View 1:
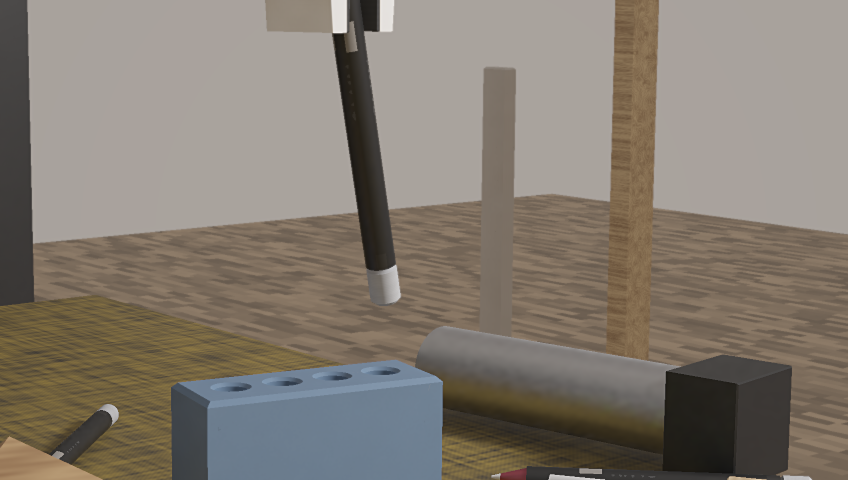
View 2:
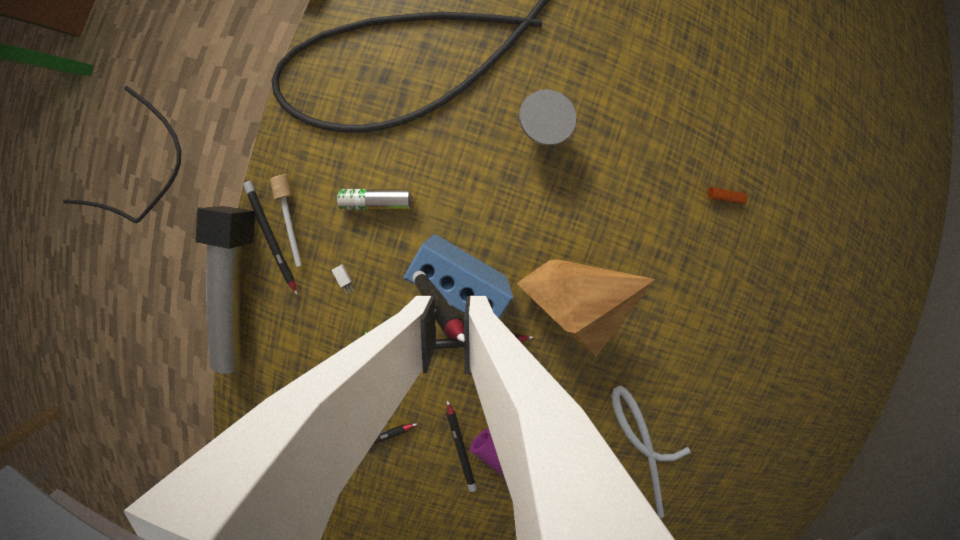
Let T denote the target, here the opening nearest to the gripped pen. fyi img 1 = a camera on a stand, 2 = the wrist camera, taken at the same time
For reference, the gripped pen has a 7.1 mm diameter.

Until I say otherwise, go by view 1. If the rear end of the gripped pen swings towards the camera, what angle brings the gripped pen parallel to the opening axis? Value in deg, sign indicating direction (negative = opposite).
-14.1
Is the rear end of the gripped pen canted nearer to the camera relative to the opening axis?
yes
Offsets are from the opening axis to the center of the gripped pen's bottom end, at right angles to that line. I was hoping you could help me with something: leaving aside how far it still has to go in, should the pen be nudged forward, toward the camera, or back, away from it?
forward
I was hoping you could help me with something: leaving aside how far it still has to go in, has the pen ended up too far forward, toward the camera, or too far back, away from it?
back
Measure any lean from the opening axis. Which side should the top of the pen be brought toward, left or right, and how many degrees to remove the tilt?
Right, 7.7°
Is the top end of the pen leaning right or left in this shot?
Left.
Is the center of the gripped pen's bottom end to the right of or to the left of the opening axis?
right
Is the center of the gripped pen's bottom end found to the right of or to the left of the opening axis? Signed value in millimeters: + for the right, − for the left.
1.1
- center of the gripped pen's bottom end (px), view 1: [386, 301]
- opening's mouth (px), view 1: [380, 370]
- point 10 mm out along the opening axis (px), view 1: [380, 328]
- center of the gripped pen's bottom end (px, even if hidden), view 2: [419, 277]
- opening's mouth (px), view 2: [427, 271]
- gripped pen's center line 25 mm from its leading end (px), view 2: [426, 287]
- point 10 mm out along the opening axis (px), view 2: [424, 275]
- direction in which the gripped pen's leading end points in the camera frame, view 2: [-0.28, -0.16, 0.95]
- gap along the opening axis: 16.2 mm
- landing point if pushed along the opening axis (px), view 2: [423, 271]
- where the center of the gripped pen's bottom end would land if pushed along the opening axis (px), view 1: [385, 369]
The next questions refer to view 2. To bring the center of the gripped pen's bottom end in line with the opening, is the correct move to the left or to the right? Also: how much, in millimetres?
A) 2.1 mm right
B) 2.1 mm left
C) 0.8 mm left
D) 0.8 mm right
A
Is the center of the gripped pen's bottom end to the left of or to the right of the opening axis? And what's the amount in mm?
2.1 mm left
